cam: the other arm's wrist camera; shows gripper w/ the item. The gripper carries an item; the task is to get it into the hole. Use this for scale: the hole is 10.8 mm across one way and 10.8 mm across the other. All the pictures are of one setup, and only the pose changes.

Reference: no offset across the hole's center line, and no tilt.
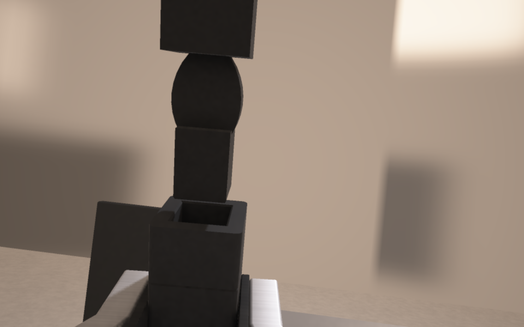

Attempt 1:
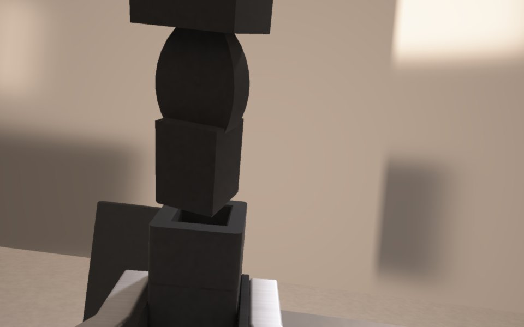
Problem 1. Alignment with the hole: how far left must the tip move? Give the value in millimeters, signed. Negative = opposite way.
-1

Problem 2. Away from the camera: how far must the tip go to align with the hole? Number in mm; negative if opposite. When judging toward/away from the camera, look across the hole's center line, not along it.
13

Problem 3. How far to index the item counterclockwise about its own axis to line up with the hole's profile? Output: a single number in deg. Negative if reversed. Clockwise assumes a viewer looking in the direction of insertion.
18

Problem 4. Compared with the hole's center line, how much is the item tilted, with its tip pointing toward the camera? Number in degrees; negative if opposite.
-6

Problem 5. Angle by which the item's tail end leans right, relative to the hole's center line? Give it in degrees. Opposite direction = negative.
0

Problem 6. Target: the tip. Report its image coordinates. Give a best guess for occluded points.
(198, 198)

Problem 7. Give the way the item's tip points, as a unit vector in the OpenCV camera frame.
[-0.09, 0.94, 0.34]

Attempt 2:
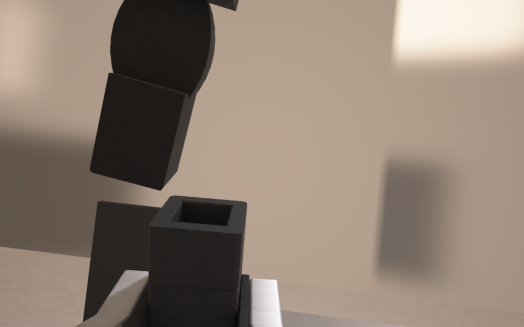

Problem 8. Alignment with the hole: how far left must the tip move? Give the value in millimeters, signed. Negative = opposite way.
-11

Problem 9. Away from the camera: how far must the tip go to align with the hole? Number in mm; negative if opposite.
17

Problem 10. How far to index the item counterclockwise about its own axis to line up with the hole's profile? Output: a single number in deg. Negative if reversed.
-2

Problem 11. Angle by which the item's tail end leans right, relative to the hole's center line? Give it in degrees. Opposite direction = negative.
11

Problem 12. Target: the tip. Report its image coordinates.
(136, 173)

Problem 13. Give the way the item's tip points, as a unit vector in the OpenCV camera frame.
[-0.28, 0.94, 0.20]

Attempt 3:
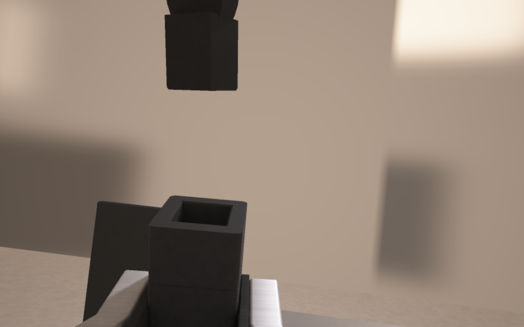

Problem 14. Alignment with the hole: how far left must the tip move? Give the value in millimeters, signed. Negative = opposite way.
-1

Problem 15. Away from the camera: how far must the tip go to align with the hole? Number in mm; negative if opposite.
-4

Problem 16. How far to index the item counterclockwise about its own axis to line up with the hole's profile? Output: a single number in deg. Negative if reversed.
24

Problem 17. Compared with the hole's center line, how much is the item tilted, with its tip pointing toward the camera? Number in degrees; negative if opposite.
3

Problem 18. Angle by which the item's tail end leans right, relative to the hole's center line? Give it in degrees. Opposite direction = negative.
-3

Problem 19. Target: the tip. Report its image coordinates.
(203, 90)

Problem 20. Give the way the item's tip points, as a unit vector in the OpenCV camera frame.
[-0.02, 0.98, 0.20]

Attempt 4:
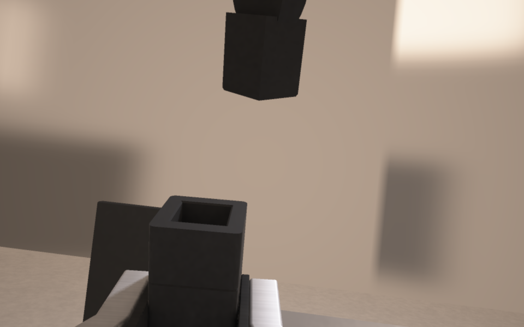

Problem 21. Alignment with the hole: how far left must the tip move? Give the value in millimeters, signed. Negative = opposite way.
10

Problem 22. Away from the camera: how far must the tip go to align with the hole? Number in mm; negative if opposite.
1

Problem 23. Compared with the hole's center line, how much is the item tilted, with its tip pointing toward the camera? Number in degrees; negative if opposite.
-7

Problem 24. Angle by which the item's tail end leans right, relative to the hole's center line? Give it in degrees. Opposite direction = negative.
0

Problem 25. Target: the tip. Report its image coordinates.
(259, 93)

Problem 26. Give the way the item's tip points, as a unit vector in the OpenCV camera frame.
[-0.09, 0.93, 0.36]

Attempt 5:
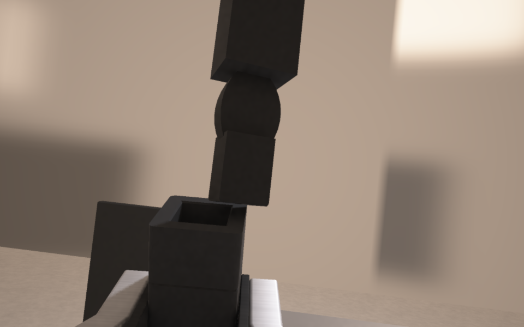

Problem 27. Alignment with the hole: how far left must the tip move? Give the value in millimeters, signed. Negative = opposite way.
7

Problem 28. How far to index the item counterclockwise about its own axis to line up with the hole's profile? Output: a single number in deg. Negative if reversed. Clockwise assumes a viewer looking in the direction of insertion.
-19

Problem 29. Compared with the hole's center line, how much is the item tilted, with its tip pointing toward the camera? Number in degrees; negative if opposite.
21

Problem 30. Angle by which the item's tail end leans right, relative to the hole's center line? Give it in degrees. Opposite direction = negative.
3

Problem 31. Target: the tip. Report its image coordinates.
(237, 203)

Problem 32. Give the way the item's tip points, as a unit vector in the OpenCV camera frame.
[-0.11, 0.99, -0.13]

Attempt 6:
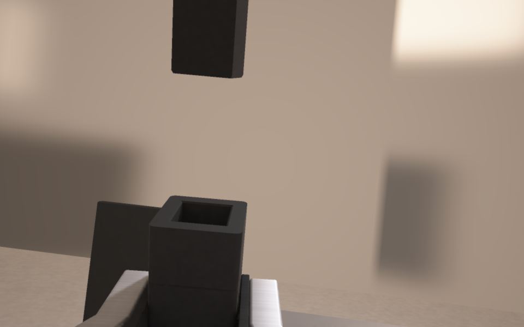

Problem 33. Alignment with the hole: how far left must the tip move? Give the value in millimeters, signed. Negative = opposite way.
0

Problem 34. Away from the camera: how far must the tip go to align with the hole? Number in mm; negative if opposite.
6

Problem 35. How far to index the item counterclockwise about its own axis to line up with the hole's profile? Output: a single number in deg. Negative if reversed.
6

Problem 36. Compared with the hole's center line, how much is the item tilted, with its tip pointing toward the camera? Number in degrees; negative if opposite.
0

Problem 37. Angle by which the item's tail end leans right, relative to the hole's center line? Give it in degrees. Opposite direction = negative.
0

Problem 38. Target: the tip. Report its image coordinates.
(209, 75)

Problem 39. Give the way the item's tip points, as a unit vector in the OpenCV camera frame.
[-0.08, 0.97, 0.24]

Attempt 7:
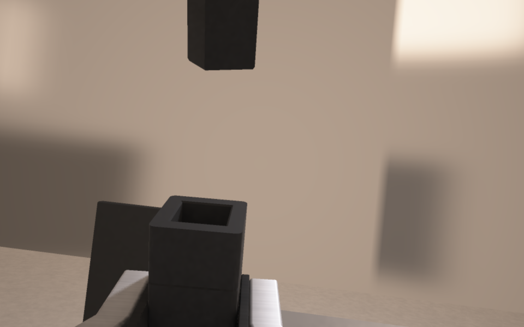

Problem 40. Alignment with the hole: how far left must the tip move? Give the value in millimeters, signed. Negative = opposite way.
2

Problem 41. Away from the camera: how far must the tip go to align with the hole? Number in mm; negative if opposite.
-4

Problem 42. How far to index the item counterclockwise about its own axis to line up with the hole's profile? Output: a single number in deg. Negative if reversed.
-29

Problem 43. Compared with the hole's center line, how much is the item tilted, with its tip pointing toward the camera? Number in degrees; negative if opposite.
-10

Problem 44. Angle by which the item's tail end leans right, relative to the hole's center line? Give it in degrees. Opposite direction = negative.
-2

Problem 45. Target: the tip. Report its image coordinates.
(220, 64)

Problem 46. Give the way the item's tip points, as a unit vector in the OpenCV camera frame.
[-0.07, 0.91, 0.41]
